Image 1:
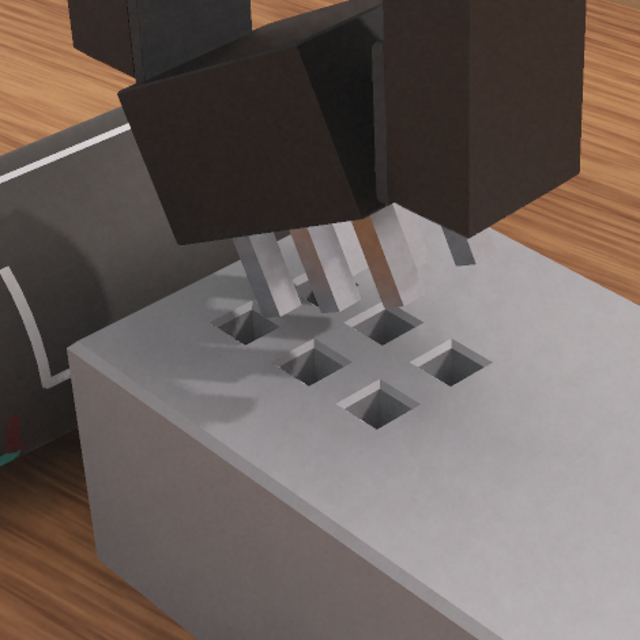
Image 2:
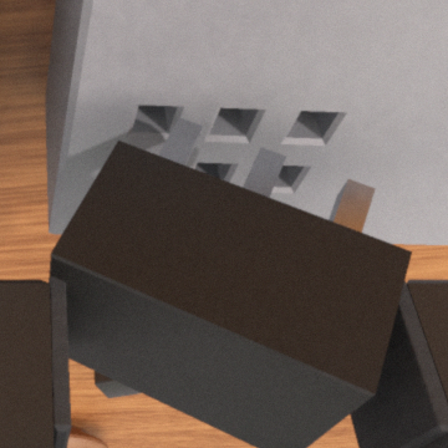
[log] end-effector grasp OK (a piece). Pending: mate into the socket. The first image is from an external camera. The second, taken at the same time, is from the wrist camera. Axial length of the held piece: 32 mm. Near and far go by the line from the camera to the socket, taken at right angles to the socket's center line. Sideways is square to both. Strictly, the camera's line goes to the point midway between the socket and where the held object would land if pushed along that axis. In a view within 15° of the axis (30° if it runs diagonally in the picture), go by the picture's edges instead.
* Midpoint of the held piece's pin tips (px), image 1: x=376, y=286
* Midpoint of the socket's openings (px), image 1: x=348, y=342
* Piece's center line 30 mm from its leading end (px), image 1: x=287, y=51
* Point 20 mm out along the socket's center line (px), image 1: x=341, y=202
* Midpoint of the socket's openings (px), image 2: x=221, y=152
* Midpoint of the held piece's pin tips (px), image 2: x=256, y=187
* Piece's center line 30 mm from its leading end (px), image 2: x=184, y=352
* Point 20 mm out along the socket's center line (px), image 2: x=243, y=261
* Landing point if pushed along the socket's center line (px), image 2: x=246, y=143
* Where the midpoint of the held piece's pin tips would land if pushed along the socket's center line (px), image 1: x=378, y=344
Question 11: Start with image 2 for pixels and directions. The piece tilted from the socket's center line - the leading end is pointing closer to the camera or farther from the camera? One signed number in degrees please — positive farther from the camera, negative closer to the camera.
12
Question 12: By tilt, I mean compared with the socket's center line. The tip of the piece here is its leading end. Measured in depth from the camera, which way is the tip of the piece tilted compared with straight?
Away from the camera
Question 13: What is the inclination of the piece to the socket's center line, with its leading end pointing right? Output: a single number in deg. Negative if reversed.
25
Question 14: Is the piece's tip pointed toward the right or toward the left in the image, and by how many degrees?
Toward the right, 25°
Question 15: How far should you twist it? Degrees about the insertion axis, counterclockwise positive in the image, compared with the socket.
-3
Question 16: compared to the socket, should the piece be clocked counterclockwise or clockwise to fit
clockwise
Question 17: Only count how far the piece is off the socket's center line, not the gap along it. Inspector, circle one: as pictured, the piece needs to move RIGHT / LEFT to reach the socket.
Left
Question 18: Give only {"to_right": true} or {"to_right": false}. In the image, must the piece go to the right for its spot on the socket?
{"to_right": false}
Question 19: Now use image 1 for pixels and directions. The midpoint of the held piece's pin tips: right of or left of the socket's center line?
Right
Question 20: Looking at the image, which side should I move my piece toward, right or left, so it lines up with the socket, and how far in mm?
Left, 4 mm
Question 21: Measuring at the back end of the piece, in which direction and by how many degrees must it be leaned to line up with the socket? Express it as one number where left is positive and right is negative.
-18°
